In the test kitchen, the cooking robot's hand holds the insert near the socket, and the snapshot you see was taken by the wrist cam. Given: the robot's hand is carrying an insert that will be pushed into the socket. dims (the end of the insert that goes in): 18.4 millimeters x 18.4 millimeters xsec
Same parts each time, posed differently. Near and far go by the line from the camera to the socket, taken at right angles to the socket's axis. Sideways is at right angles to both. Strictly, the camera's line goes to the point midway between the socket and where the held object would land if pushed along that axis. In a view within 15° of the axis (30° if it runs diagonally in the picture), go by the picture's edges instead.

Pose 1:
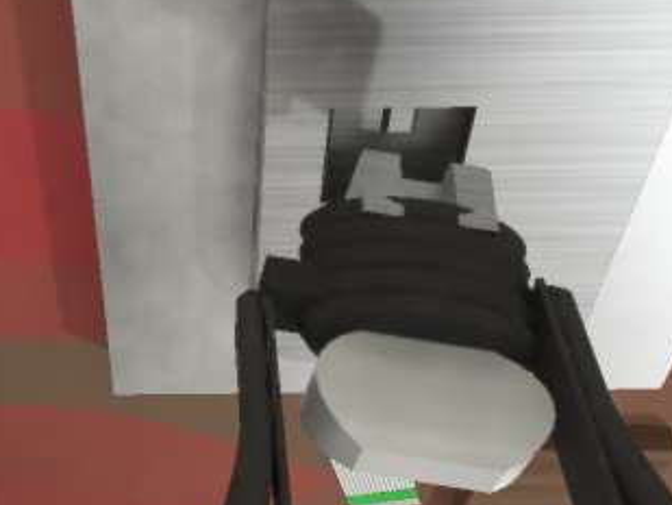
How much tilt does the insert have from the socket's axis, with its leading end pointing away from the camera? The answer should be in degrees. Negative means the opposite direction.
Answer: 0

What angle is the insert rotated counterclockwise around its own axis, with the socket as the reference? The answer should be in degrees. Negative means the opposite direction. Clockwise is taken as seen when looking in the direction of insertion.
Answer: -8

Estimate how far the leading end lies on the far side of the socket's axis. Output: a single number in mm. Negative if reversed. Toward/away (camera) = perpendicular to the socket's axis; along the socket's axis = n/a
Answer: -5.2
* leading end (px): (408, 195)
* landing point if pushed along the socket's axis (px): (395, 134)
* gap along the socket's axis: 12.2 mm

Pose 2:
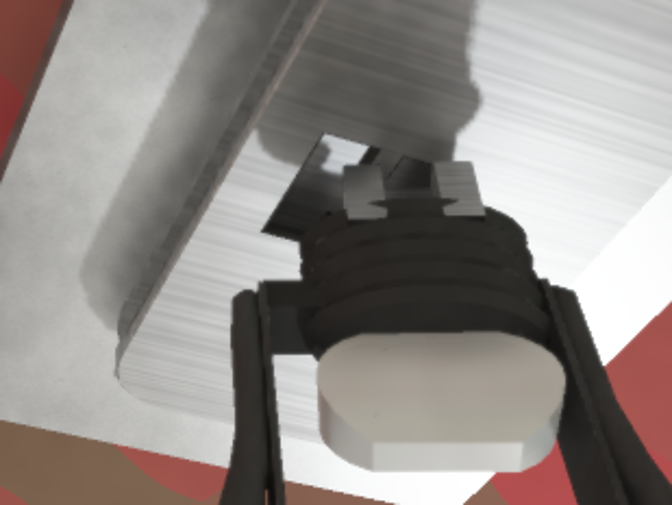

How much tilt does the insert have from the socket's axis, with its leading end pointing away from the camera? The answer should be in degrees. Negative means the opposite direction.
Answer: 2

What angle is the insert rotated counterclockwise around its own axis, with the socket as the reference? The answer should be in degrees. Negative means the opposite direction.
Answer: 27

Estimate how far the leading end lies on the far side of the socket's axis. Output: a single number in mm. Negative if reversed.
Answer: 0.0
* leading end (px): (404, 205)
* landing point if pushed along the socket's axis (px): (402, 194)
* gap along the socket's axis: 2.5 mm

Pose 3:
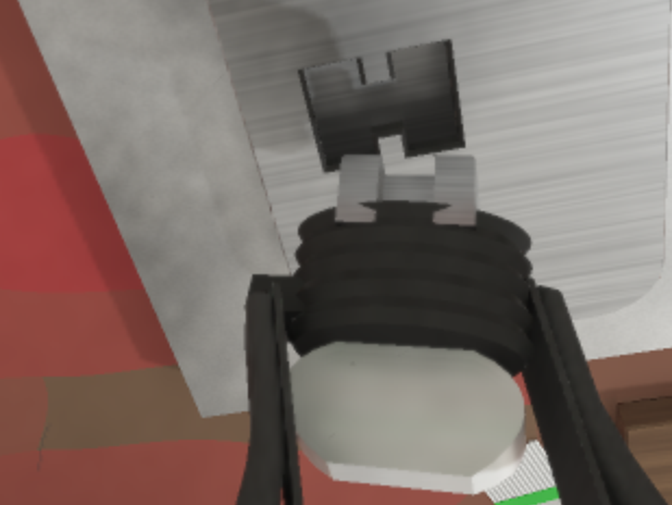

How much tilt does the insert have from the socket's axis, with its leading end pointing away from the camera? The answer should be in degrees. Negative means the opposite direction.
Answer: -8

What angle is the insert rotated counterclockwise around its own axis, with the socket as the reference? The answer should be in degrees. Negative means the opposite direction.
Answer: -1

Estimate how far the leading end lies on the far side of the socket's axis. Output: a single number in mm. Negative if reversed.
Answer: 5.8
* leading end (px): (413, 188)
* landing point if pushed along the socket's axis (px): (399, 134)
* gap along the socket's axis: 11.5 mm

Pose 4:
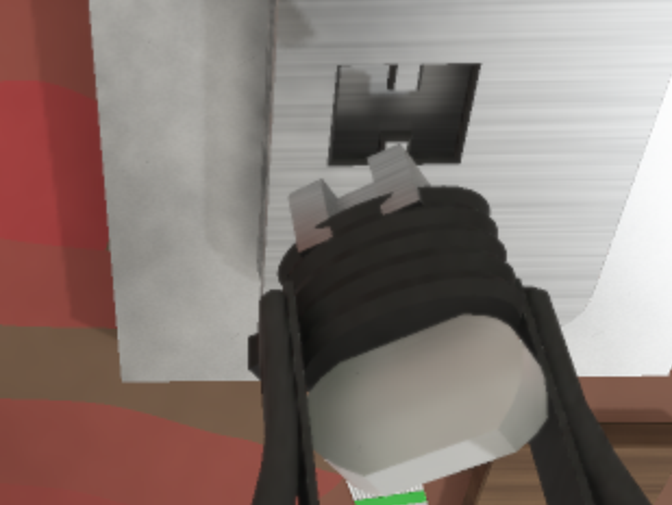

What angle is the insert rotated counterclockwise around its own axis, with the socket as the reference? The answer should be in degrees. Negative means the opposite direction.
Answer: 31

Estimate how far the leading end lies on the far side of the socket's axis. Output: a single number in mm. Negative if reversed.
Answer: -2.3
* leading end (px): (370, 201)
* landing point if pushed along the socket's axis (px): (353, 116)
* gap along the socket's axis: 18.6 mm

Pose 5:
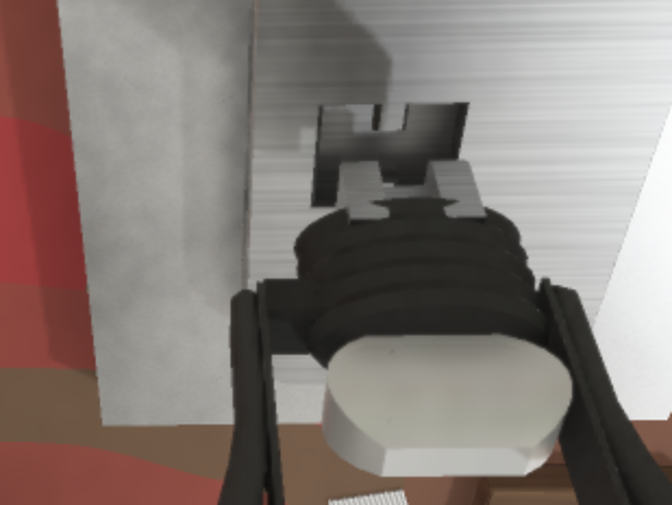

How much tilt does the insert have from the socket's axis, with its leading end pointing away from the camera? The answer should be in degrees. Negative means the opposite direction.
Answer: 0

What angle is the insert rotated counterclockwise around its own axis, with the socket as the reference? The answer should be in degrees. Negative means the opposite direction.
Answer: 0

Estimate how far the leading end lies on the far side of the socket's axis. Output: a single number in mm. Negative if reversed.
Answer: 0.0
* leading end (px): (396, 202)
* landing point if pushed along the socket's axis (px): (386, 157)
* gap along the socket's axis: 9.5 mm

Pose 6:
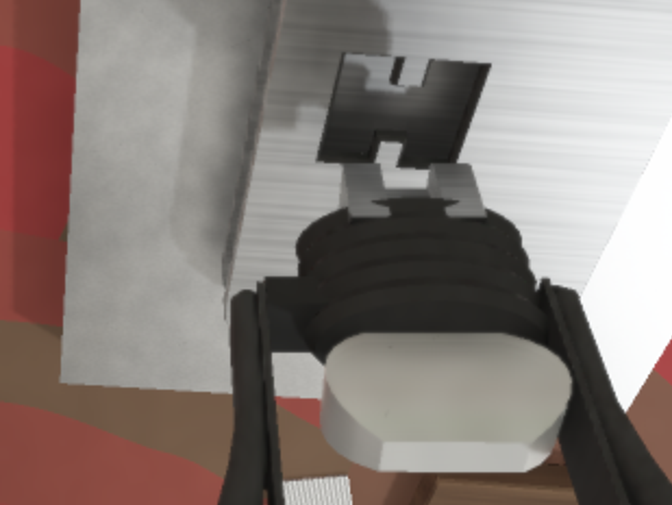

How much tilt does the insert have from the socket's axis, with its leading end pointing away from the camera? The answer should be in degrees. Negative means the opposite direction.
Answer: 2

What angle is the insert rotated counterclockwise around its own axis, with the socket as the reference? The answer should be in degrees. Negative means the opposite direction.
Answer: 7

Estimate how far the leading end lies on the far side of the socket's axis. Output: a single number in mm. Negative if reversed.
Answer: 7.3
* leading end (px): (399, 206)
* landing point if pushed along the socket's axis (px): (386, 152)
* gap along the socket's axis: 11.6 mm

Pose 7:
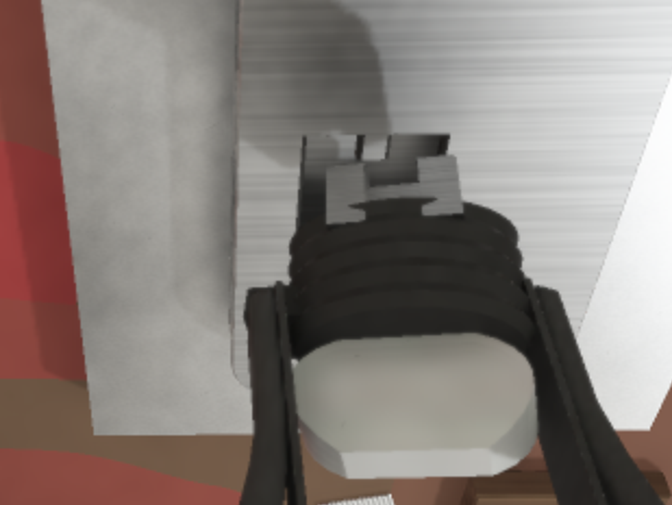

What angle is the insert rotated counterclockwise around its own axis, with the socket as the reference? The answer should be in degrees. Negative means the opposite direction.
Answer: 13

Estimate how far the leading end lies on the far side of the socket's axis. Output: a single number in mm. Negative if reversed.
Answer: -5.3
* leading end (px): (397, 201)
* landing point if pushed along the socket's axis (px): (388, 158)
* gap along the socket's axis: 8.9 mm

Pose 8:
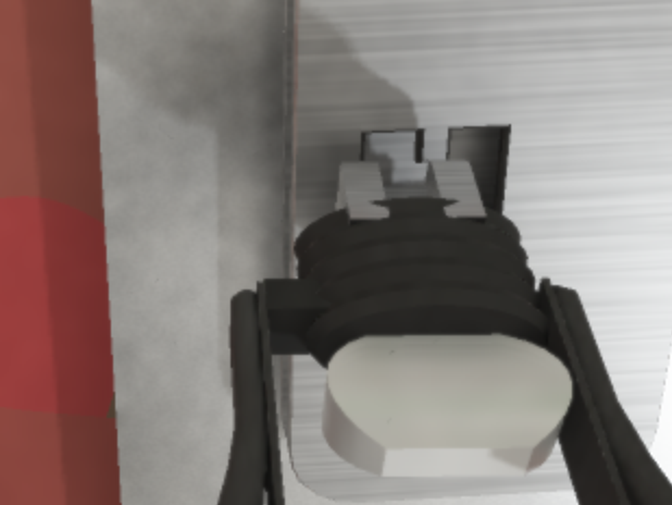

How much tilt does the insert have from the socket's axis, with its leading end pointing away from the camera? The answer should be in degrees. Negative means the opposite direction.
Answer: -13

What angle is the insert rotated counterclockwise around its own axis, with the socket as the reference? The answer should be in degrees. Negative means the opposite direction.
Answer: 0

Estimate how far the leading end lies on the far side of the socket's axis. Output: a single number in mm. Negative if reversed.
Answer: -3.3
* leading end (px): (396, 202)
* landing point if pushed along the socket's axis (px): (391, 192)
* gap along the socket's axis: 3.0 mm
